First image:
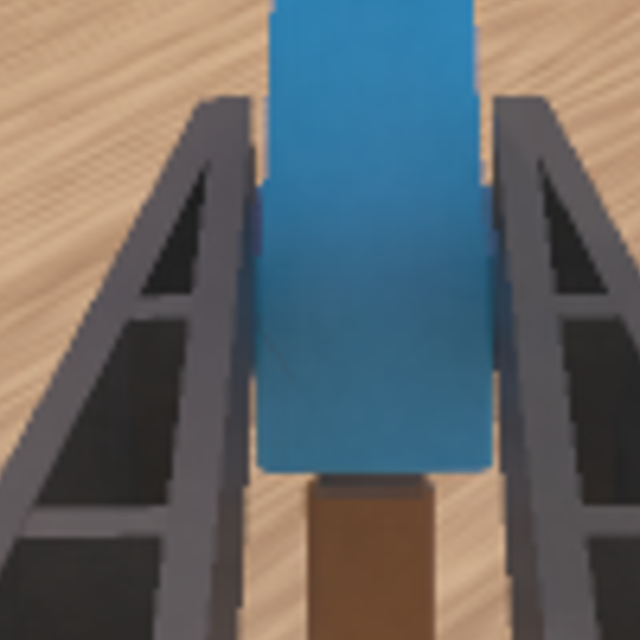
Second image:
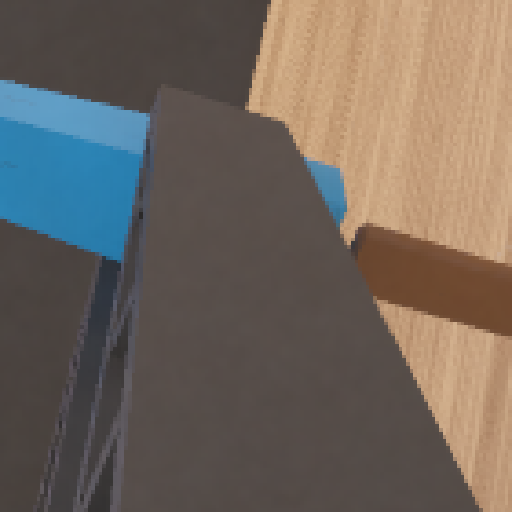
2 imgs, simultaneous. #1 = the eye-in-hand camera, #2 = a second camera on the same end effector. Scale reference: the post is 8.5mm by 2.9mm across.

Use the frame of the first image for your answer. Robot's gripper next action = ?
It's lined up and straight, so slide it straight on.

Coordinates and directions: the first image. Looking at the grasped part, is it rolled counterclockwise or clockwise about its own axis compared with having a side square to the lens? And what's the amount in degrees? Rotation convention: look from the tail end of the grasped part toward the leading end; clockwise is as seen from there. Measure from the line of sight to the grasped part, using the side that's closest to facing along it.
0°

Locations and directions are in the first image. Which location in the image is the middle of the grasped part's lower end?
(374, 435)

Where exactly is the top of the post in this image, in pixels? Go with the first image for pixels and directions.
(370, 479)

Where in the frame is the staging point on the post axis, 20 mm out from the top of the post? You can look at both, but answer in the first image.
(369, 208)

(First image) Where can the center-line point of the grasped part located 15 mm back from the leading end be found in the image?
(373, 231)

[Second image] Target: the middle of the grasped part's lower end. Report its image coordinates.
(321, 243)

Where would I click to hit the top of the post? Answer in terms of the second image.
(348, 254)

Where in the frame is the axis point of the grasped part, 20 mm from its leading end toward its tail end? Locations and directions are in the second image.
(149, 191)

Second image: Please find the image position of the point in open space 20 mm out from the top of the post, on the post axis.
(177, 202)

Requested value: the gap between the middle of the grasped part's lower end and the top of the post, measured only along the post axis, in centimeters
0.33

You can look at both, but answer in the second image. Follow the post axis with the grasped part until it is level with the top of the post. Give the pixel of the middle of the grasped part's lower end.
(349, 251)

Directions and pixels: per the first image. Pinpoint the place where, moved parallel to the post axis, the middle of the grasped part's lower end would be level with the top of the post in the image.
(374, 477)

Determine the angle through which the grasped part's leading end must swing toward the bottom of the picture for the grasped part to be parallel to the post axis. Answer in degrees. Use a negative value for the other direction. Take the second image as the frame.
0
